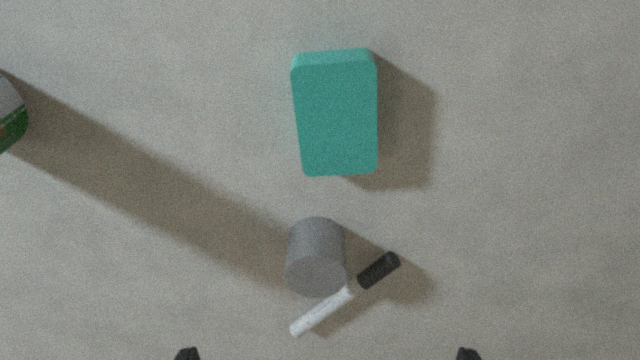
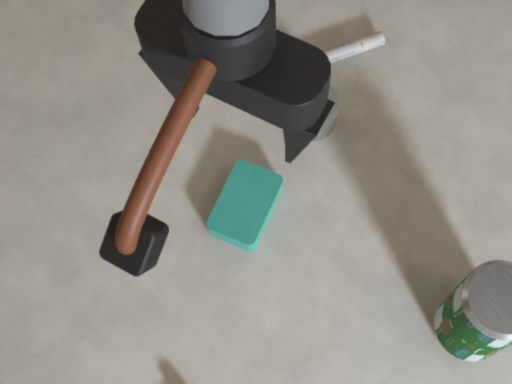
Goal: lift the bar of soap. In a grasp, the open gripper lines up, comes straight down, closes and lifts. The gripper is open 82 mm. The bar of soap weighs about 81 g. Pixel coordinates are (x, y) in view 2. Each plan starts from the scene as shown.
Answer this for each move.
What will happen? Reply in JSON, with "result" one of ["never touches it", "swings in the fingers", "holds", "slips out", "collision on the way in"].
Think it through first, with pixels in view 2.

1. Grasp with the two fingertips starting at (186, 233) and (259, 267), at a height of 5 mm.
Way in: clear.
Between the pads: nothing. They close 5 mm to the side of it.
Answer: {"result": "never touches it"}

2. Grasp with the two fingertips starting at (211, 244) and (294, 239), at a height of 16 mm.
Way in: clear.
The fingers overlap it by 8 mm from their tips.
They meet a corner or a slope.
That's too steep for friction to hold.
Answer: {"result": "slips out"}
